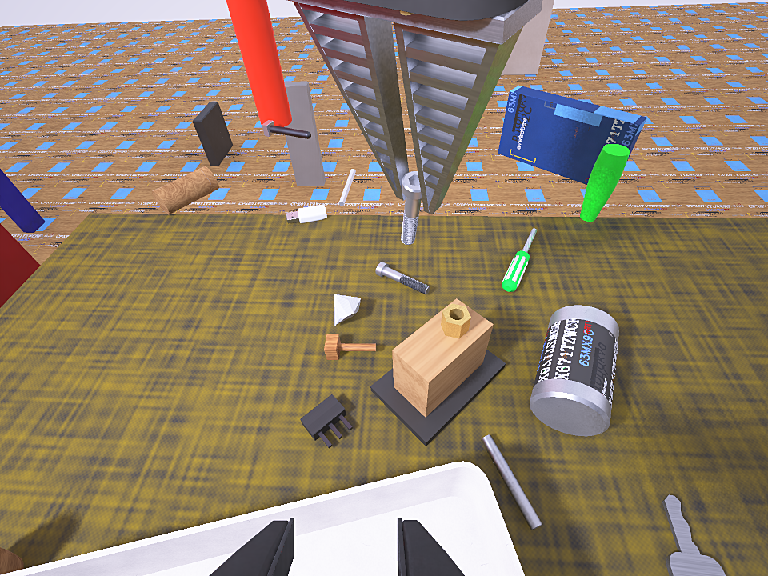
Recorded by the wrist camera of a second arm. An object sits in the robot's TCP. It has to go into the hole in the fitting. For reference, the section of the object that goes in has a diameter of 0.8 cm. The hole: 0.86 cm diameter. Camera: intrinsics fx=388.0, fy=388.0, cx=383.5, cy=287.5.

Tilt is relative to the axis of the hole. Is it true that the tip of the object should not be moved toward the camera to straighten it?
No
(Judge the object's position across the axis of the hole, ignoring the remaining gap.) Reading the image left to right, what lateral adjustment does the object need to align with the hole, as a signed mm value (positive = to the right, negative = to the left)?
+30.7 mm
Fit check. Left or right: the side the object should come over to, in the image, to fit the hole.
Right
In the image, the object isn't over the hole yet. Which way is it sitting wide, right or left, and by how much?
Left, 30.7 mm
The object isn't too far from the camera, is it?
Yes, it is.
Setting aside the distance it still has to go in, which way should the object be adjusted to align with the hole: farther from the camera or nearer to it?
Nearer
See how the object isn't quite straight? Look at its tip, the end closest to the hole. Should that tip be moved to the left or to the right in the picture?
Right
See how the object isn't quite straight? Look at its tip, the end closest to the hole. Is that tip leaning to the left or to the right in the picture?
Left
